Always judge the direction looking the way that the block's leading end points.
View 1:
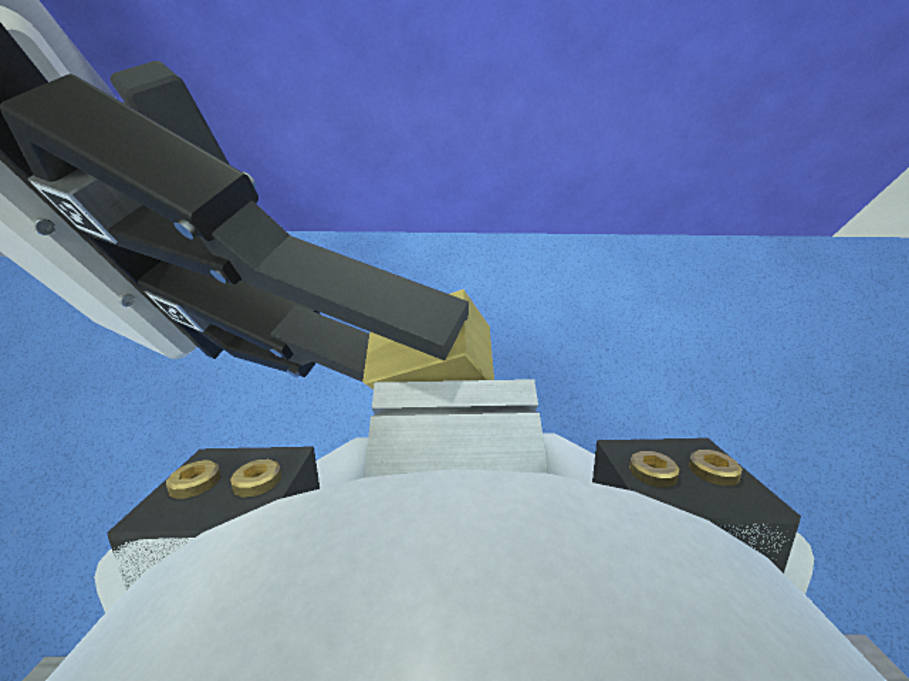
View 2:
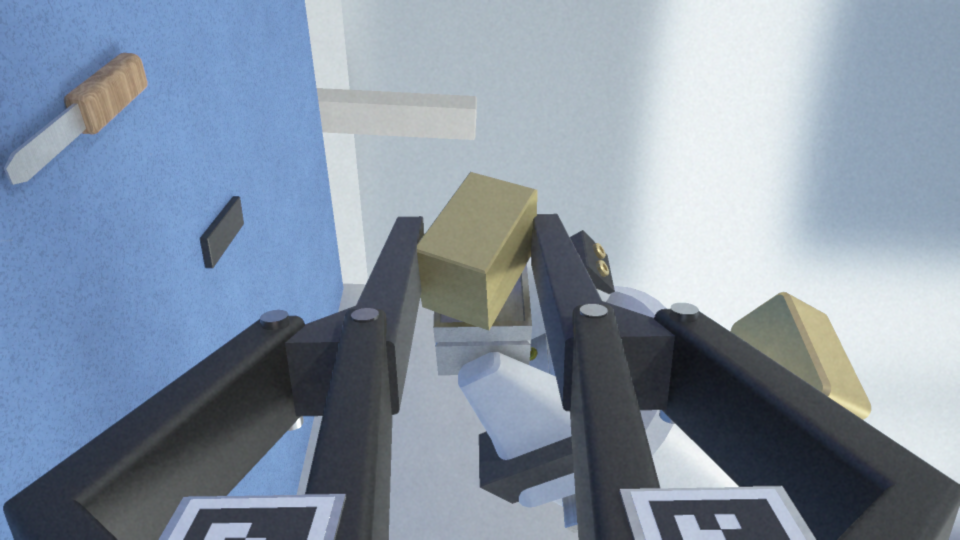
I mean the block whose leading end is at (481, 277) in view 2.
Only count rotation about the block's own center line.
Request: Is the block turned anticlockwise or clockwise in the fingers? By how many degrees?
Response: clockwise, 26.1°
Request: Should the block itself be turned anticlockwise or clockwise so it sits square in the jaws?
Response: anticlockwise
